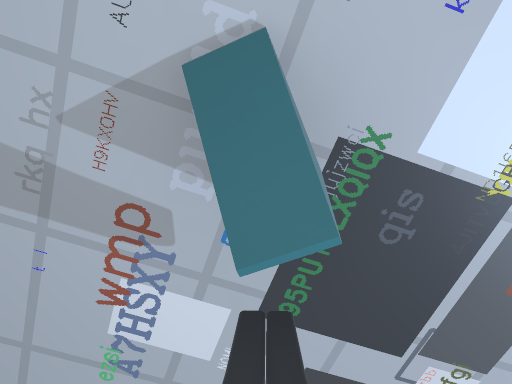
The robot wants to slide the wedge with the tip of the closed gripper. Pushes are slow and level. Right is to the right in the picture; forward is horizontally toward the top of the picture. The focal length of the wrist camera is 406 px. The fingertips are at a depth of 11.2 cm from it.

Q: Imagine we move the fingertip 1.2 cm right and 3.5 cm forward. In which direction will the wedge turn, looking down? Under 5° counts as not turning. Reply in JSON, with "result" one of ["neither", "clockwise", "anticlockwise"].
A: {"result": "anticlockwise"}

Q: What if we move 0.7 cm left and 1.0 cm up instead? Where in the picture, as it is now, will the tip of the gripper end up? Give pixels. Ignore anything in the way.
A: (237, 358)

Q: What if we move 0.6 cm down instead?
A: (266, 314)

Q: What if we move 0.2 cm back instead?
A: (265, 336)

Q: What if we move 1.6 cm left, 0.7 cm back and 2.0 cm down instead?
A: (216, 299)

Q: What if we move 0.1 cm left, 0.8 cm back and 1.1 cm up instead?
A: (261, 383)
